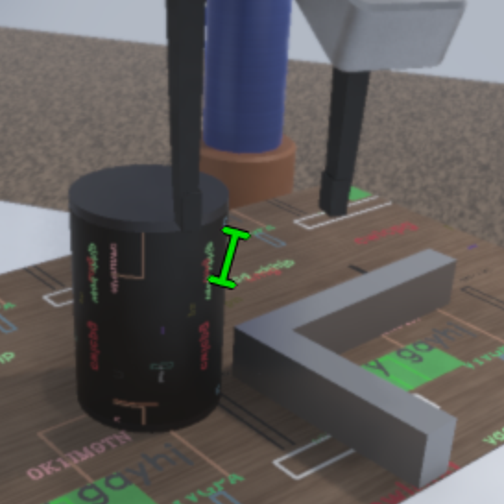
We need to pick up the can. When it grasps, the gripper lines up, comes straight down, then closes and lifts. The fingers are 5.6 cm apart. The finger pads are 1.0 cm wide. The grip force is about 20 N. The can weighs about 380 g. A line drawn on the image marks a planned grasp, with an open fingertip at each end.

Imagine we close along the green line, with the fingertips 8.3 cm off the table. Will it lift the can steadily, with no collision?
No
